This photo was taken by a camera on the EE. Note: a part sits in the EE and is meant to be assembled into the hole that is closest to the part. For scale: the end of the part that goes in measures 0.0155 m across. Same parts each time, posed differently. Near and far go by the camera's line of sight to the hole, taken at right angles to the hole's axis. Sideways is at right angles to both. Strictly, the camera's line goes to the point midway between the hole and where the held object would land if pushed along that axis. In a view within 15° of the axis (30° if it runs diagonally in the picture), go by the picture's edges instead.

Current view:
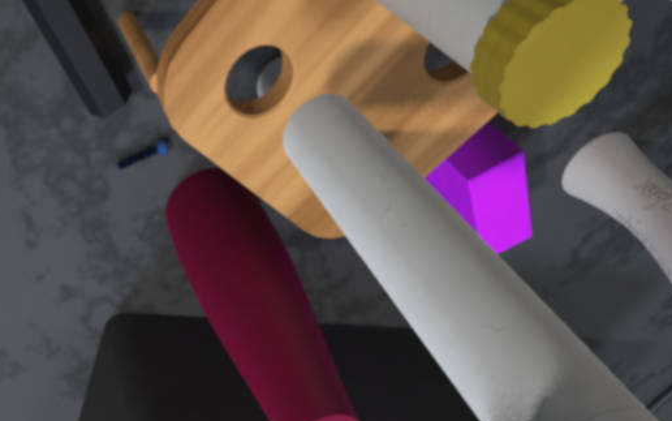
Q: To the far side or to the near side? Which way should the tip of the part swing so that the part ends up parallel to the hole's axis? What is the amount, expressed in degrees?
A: 0.2° to the near side

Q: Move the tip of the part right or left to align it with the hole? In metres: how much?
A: 0.0032 m left

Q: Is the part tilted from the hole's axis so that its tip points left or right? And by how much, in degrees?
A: 0.2° left

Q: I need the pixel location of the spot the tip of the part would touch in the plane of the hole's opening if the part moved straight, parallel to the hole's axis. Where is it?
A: [275, 77]

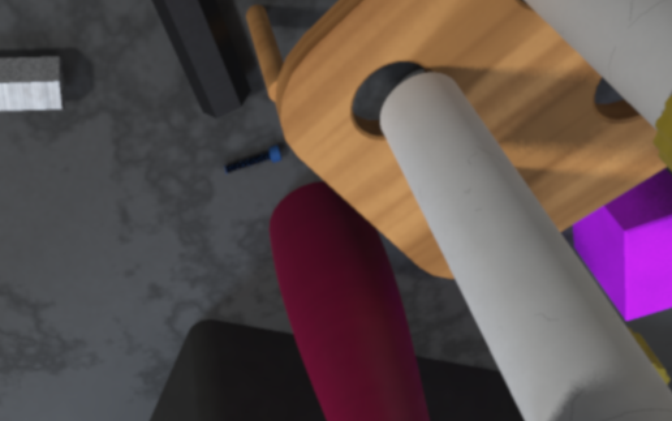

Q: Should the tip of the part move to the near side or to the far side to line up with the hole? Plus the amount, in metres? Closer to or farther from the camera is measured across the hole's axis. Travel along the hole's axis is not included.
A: 0.0031 m to the near side

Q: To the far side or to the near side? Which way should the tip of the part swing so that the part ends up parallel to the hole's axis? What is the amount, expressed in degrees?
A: 0.0°

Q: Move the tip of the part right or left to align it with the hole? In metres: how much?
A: 0.0033 m left

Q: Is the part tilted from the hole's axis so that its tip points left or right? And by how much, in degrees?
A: 0.0°

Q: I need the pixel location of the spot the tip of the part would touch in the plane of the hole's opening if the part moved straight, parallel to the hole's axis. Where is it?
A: [415, 102]

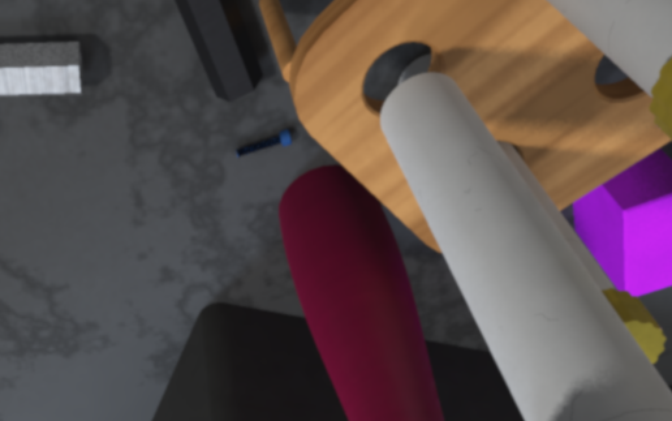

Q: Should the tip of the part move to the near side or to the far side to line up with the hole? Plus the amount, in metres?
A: 0.0000 m

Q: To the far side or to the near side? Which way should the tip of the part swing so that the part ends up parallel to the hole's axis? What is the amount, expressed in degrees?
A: 0.0°

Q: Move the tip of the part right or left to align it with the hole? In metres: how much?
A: 0.0000 m

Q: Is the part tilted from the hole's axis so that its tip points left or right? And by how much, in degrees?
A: 0.0°

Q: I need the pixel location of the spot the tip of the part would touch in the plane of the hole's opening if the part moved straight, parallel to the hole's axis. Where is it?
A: [402, 81]

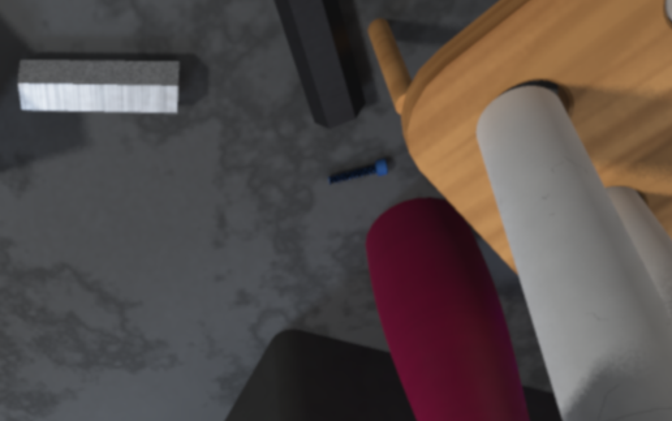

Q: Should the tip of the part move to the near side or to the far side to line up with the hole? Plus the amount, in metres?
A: 0.0013 m to the far side

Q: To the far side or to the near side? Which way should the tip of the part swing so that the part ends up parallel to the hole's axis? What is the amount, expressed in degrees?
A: 4.7° to the near side

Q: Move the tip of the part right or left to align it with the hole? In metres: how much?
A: 0.0013 m right

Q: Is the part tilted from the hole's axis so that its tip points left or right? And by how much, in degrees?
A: 3.8° right

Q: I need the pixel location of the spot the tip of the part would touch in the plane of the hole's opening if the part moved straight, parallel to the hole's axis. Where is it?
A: [516, 119]

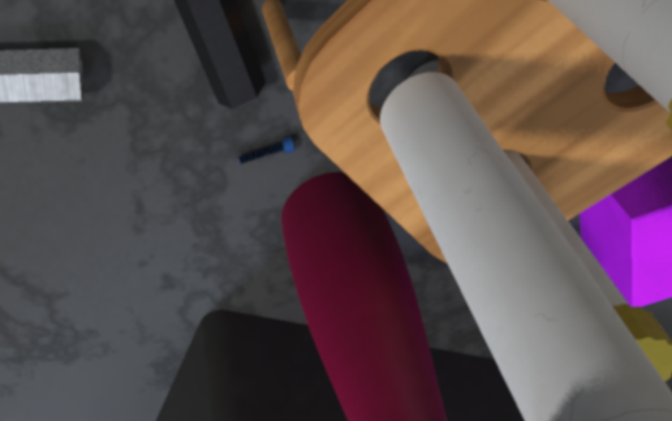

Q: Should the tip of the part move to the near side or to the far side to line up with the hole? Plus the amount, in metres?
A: 0.0002 m to the far side

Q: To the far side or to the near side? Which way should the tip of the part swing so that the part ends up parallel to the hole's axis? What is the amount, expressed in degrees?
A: 0.0°

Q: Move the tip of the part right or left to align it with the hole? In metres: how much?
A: 0.0001 m right

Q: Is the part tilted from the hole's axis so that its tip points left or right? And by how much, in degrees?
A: 0.0°

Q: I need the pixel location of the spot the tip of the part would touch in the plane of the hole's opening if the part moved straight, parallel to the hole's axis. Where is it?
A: [408, 90]

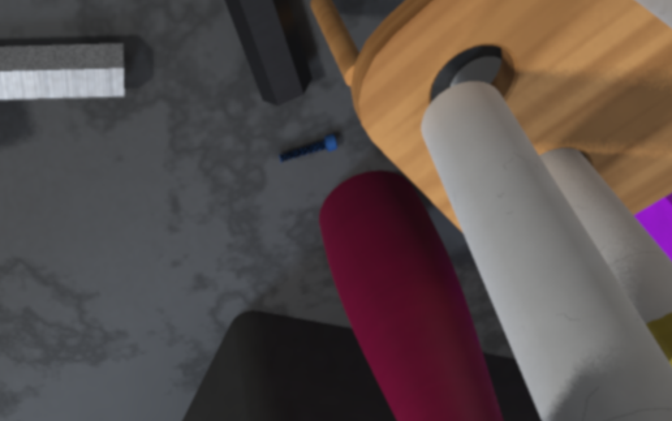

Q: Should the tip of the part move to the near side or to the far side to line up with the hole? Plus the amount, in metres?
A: 0.0008 m to the near side

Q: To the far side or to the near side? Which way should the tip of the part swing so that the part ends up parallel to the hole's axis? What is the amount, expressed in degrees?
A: 4.4° to the near side

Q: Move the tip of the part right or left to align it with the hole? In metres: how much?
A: 0.0048 m right

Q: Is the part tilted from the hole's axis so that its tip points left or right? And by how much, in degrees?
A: 2.7° right

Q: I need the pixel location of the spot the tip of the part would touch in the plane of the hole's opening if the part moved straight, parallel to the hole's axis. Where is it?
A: [453, 104]

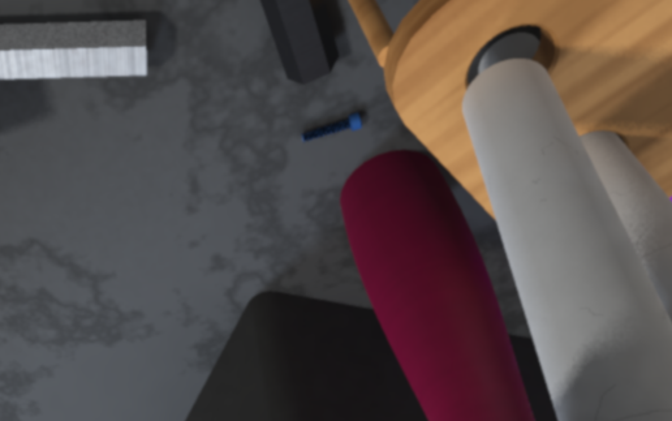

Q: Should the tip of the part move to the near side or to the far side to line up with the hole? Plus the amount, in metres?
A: 0.0007 m to the near side

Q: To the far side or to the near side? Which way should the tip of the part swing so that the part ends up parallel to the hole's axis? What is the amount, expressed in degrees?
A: 6.7° to the near side

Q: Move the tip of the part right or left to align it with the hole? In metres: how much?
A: 0.0035 m right

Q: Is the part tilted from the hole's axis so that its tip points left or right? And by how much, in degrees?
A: 5.6° right

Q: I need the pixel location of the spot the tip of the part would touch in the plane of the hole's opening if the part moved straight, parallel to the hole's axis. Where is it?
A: [495, 82]
